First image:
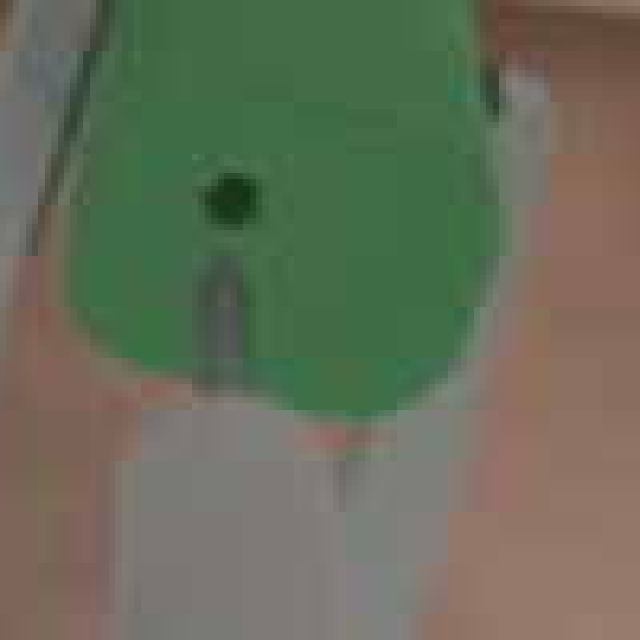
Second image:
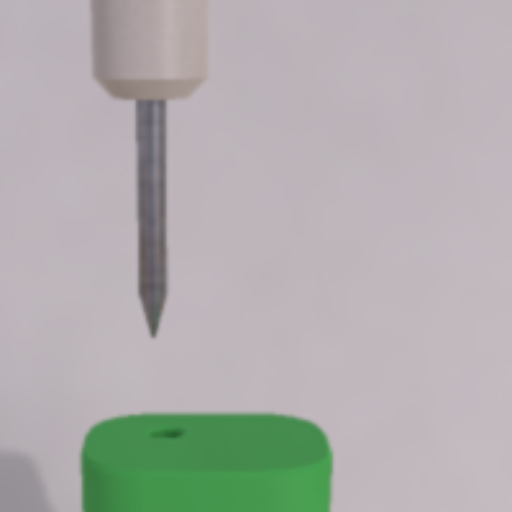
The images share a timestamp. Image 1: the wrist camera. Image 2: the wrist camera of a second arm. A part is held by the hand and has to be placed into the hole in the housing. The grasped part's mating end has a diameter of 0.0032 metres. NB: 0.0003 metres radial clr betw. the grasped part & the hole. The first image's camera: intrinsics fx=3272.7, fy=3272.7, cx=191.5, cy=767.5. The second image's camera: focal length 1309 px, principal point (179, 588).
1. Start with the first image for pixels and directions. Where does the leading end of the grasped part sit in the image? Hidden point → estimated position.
(221, 251)
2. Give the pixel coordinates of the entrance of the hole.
(231, 202)
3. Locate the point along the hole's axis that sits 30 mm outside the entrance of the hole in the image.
(237, 447)
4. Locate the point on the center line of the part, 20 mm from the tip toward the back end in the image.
(224, 420)
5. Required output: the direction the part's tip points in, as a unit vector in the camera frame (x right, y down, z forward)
[0.00, -0.61, 0.79]
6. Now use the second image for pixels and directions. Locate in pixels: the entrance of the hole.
(165, 432)
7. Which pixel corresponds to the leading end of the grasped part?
(153, 337)
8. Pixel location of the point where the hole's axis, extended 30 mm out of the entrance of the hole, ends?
(163, 155)
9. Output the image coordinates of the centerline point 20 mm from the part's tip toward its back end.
(151, 149)
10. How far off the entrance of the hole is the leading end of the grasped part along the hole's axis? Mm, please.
10 mm
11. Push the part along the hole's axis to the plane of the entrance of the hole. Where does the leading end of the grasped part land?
(154, 427)
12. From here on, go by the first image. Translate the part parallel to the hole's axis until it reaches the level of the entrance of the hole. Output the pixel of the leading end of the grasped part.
(220, 173)
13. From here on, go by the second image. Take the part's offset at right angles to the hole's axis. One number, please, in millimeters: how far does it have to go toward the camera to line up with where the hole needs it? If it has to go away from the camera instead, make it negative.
+2 mm
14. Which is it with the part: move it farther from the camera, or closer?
Move it closer to the camera, 2 mm.
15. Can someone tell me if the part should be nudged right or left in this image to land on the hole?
It should be nudged right.
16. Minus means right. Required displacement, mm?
-1 mm
